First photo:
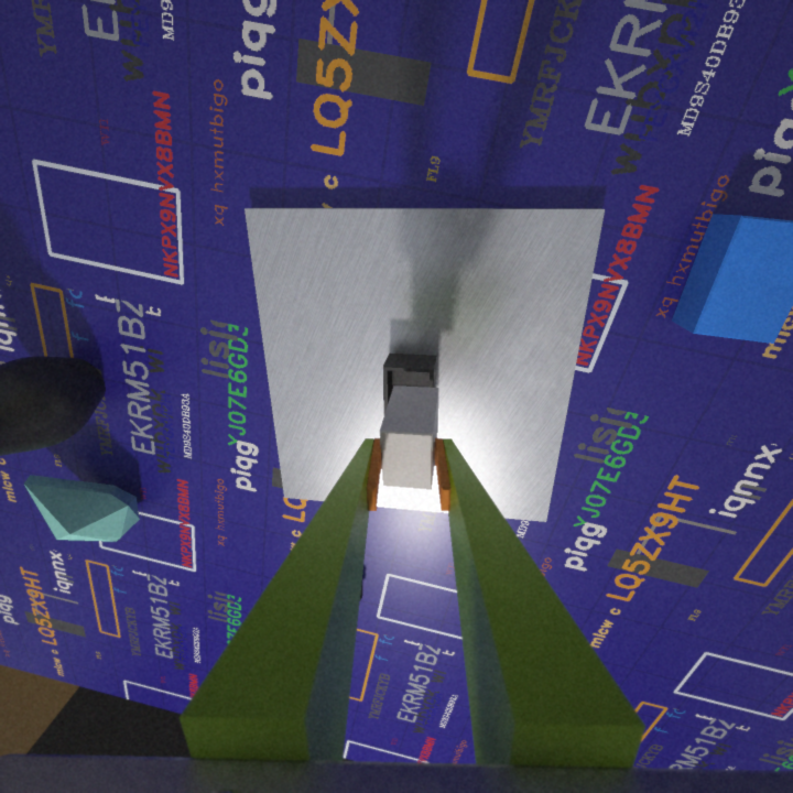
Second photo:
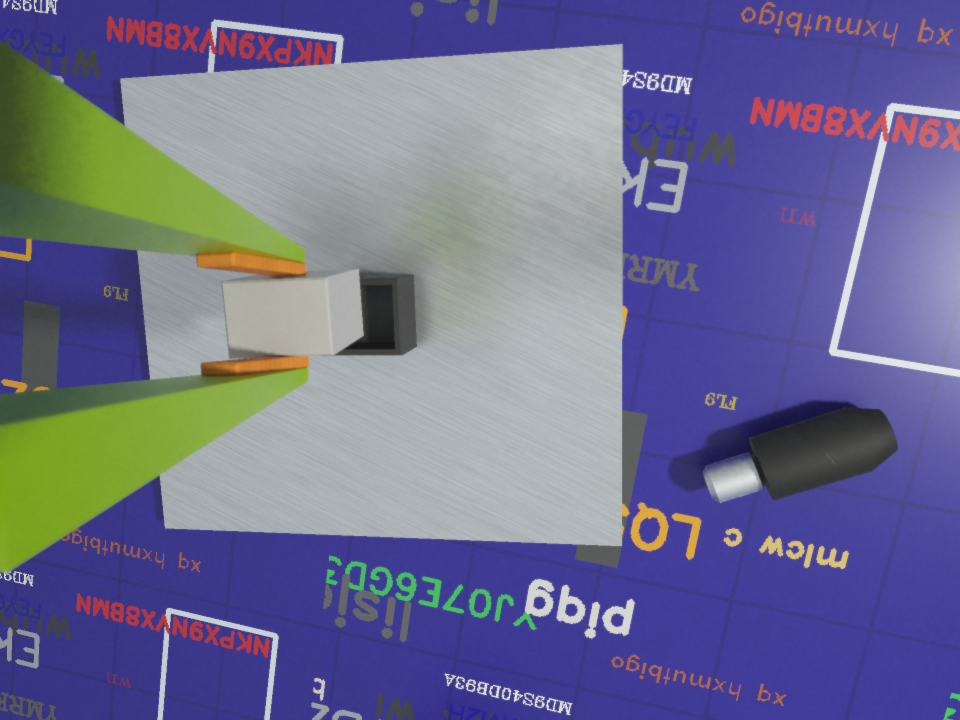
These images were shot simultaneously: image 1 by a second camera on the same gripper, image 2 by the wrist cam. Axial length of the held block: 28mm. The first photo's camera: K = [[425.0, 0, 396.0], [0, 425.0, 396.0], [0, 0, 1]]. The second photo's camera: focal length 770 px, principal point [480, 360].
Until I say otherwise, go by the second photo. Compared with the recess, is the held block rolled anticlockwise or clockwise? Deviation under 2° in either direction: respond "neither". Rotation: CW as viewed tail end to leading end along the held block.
neither
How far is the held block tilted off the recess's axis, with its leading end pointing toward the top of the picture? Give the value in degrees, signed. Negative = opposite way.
2
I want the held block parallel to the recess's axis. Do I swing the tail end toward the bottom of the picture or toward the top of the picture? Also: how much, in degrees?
up, 2°
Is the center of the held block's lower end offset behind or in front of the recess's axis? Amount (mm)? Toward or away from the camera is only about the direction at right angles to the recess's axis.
behind, 1.0 mm
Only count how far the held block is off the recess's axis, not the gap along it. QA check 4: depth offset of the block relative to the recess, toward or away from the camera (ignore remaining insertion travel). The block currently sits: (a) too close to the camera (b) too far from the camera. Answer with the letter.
b
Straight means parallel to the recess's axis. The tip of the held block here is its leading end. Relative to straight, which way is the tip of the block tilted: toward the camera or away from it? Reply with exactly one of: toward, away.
away
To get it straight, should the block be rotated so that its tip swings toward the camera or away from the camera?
Toward the camera
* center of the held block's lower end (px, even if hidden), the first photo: [416, 412]
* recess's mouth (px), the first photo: [407, 397]
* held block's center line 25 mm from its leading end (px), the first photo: [407, 456]
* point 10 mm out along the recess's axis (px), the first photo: [404, 409]
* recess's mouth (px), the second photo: [351, 317]
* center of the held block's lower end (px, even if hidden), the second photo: [316, 304]
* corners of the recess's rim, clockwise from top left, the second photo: [308, 286], [392, 284], [395, 349], [312, 349]
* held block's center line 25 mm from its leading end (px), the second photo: [281, 317]
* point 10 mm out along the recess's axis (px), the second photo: [337, 322]
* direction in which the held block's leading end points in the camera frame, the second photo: [0.07, -0.17, 0.98]
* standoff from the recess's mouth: 16.7 mm
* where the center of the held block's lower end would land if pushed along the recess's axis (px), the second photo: [341, 297]
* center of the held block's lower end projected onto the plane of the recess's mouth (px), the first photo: [420, 392]
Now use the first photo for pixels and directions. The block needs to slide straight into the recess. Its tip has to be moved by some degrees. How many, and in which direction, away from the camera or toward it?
5 degrees, away from the camera.
